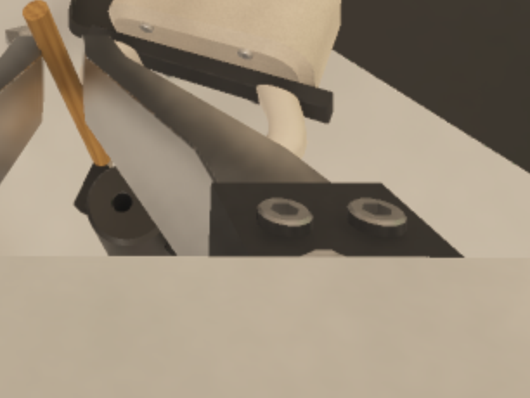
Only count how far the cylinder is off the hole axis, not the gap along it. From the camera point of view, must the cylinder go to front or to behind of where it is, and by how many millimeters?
To front, 2.2 mm
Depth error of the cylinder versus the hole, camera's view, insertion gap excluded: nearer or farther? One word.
farther
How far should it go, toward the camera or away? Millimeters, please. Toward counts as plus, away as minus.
+2.2 mm
